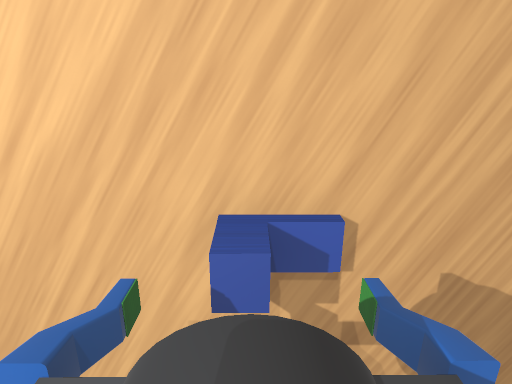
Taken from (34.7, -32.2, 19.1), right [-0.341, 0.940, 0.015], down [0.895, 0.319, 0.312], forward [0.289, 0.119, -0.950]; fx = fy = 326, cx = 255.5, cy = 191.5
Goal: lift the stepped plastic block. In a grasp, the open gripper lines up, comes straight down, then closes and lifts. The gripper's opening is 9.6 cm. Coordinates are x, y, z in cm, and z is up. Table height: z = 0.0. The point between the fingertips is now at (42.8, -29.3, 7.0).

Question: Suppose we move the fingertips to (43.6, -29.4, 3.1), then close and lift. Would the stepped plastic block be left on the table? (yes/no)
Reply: no
